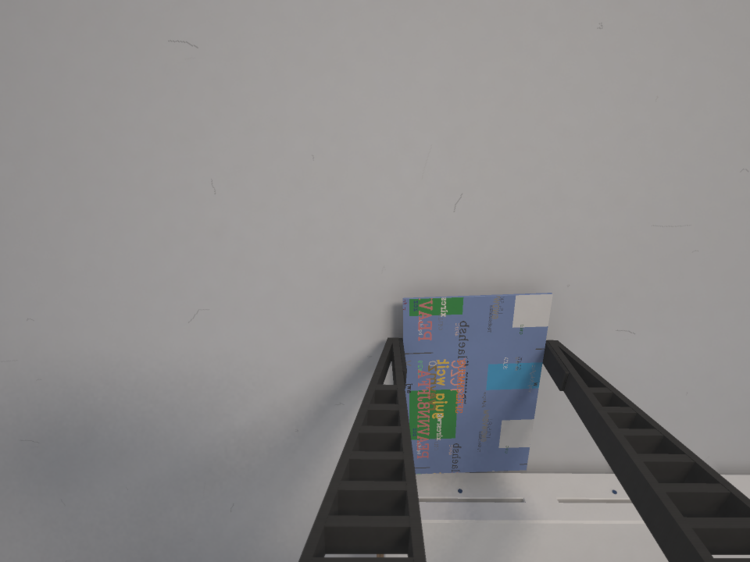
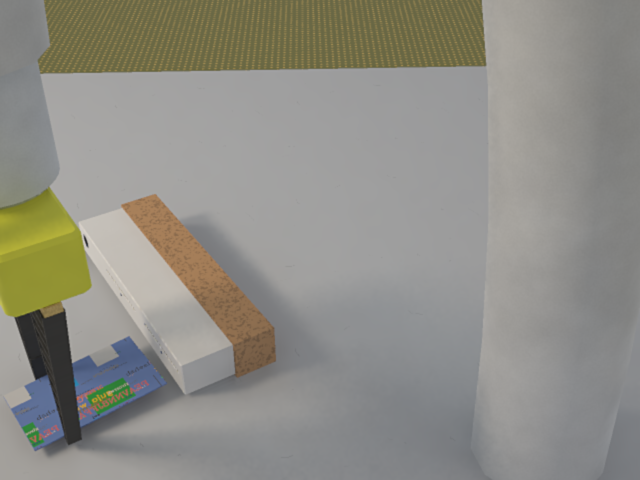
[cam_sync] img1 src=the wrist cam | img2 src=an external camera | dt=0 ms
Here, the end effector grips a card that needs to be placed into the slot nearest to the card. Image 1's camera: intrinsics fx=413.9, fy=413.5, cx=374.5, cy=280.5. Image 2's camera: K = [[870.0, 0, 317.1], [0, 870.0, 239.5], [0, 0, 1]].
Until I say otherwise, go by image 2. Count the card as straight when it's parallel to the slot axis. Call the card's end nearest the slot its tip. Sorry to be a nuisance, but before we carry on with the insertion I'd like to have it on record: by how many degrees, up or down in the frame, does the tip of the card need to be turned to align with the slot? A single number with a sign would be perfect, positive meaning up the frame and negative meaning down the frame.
-4.5°
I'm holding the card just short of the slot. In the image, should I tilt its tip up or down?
Down
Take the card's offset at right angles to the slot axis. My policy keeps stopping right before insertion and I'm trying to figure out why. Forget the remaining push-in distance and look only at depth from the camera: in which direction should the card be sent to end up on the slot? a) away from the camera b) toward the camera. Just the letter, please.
b
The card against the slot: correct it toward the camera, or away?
toward the camera
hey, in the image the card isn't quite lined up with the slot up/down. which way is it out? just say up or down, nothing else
down
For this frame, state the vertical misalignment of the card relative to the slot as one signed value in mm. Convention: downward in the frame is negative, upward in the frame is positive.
-3.8 mm
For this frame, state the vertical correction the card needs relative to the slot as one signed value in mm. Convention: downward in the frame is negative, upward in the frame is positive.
+3.8 mm
